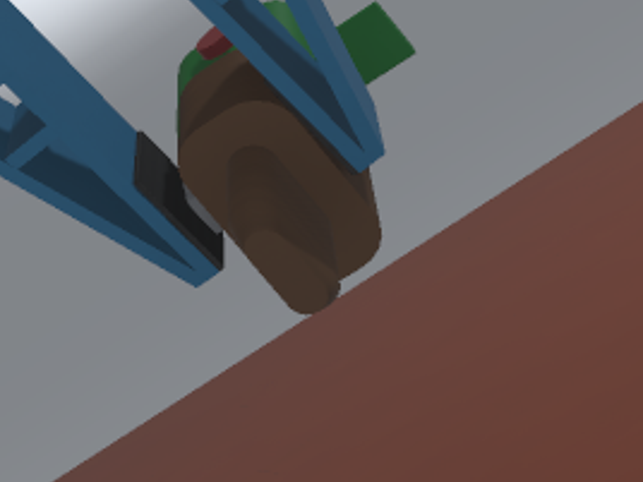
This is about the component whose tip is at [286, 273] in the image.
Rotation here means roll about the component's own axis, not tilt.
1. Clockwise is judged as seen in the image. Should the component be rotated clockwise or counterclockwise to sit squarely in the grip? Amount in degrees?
counterclockwise, 4°
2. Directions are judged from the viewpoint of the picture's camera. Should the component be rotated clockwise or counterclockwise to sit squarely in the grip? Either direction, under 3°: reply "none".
counterclockwise
